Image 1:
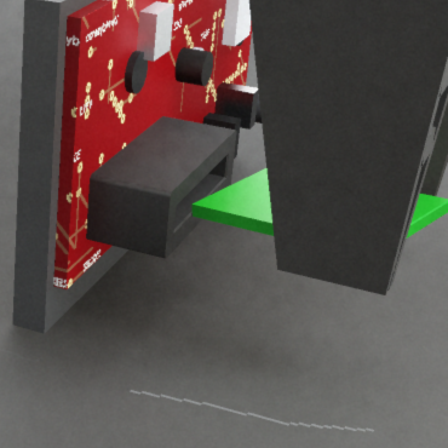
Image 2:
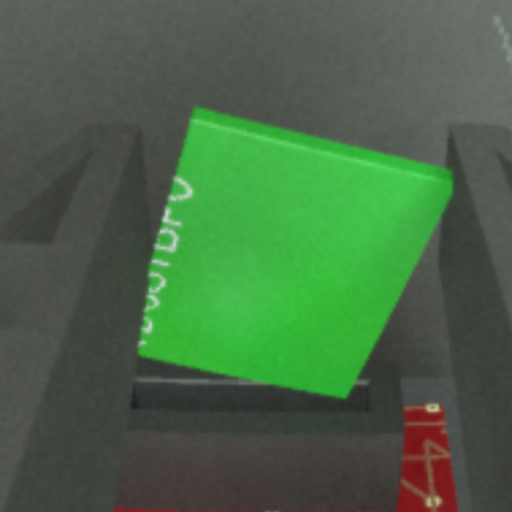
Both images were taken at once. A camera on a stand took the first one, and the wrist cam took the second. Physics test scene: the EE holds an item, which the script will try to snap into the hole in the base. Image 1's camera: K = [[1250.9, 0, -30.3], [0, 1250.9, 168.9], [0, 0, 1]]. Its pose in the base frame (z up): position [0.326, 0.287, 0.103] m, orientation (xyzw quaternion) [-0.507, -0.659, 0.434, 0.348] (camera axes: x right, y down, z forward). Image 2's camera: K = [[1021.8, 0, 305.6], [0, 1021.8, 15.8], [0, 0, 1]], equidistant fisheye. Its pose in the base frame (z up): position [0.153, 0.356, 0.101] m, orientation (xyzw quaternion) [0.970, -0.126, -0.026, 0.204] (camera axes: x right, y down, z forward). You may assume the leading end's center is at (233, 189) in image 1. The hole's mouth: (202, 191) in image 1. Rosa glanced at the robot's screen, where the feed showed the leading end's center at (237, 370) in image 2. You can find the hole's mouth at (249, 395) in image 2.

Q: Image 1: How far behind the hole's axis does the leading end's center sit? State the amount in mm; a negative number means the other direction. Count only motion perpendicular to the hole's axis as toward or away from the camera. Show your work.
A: Image 1: leading end at (233, 189), hole at (202, 191)
Image 2: leading end at (237, 370), hole at (249, 395)
Let g be the gap along the axis, d the offset away from image 1's camera, and s the offset downward in image 1
s ≈ -1.4 mm
In image 1 it looks 4.9 mm out along the axis: 0.96 g + 0.27 d = 4.9
In image 2 it looks -1.1 mm across the axis (right is positive): -0.88 d + 0.47 s = -1.1
Solving: g = 5.0 mm, d = 0.5 mm
=> 0.5
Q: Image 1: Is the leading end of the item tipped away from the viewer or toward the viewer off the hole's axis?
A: away
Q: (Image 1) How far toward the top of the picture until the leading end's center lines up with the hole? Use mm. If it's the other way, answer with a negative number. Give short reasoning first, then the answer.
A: Leading end at (233, 189), hole at (202, 191)
Gap along the axis ≈ 5.0 mm
Pushed straight in, it lands at (205, 183)
Its miss has a component of 8.4 px toward the top of the picture
Scale that way ≈ 5.89 px/mm
Offset = 8.4 / 5.89 = 1.4 mm
=> -1.4
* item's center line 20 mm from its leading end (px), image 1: (341, 212)
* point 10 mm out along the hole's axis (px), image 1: (260, 203)
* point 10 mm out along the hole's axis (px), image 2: (246, 329)
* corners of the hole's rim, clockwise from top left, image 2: (133, 379), (367, 382), (369, 409), (128, 406)
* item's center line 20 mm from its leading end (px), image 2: (289, 242)
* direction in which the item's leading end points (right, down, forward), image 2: [-0.28, 0.82, 0.49]
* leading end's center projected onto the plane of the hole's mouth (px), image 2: (239, 402)
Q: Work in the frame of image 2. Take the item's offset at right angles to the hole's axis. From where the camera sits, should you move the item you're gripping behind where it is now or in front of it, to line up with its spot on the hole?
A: Behind
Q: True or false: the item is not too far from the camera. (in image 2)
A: True
